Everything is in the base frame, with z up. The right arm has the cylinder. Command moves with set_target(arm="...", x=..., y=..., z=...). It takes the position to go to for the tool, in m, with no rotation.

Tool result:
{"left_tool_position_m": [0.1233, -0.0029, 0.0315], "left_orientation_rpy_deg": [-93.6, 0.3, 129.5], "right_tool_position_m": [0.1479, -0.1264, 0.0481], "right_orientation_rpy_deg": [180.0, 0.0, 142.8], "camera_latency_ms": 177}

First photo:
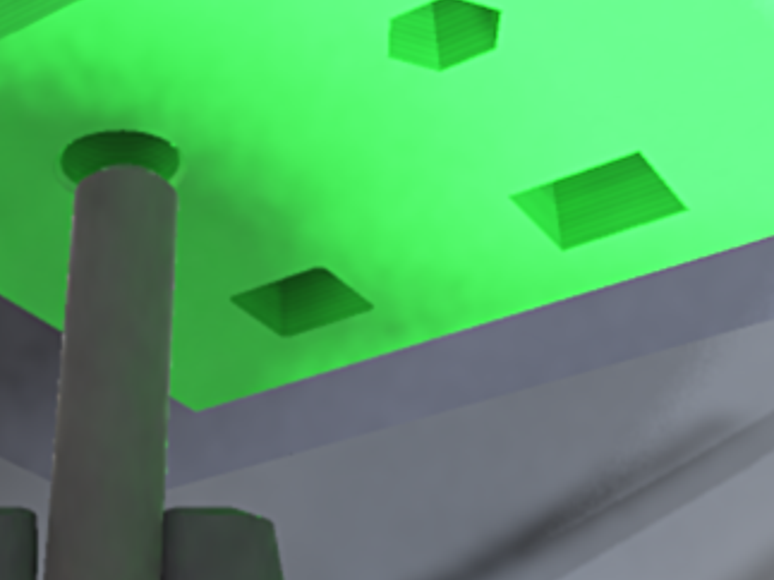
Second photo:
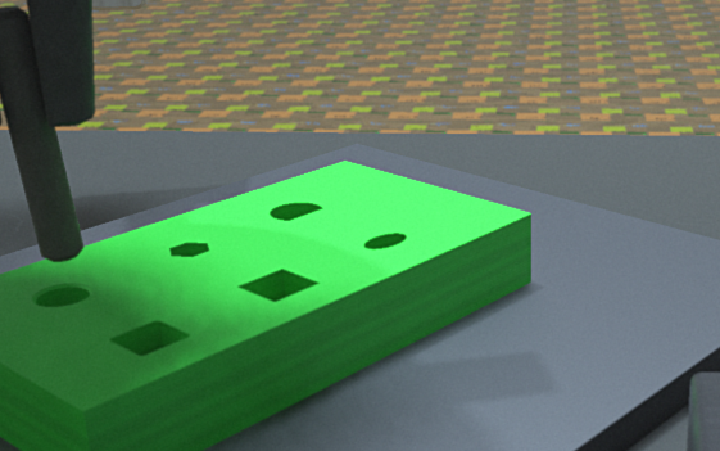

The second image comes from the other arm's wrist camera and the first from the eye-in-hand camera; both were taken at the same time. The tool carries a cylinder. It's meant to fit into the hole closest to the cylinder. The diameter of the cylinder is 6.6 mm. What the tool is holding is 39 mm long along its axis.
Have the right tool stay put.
set_target(arm="right", x=0.1479, y=-0.1264, z=0.0481)
